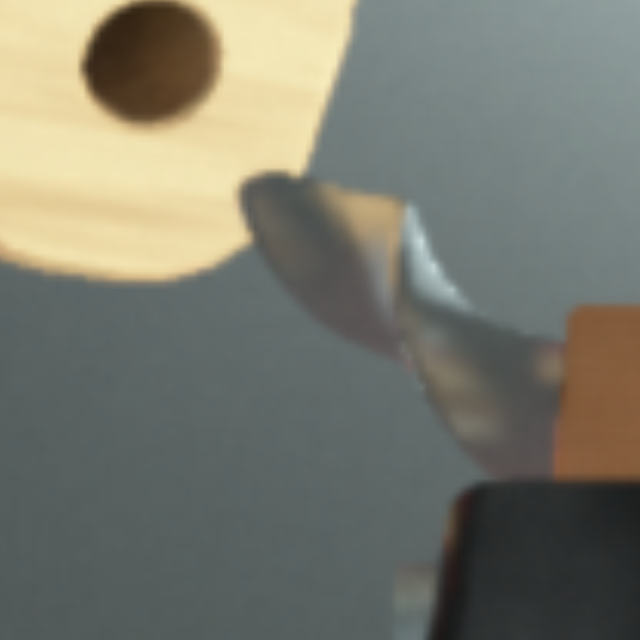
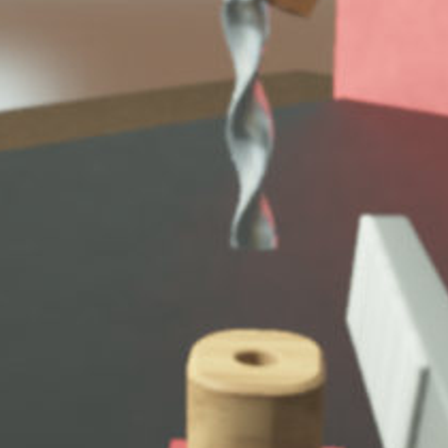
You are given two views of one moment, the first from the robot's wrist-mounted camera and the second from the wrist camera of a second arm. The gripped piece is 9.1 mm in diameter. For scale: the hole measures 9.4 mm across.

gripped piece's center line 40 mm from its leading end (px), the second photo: (247, 51)
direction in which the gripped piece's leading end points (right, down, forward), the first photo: [-0.54, -0.37, 0.76]
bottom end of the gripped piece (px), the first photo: (296, 205)
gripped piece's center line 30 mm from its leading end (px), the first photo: (528, 400)
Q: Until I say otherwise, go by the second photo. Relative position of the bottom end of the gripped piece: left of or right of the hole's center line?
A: left
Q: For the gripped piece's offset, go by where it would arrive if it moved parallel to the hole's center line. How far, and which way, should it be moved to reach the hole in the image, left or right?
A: 1 mm right
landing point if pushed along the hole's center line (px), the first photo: (165, 69)
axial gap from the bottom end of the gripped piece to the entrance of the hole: 24 mm
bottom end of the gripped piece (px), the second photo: (253, 246)
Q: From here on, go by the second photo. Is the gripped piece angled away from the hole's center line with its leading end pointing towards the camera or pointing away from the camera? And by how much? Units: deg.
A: away, 2°
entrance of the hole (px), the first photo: (150, 64)
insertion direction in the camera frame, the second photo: [0.01, 0.95, 0.30]
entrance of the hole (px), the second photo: (257, 357)
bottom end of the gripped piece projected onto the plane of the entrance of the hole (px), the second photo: (251, 356)
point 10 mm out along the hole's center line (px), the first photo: (201, 116)
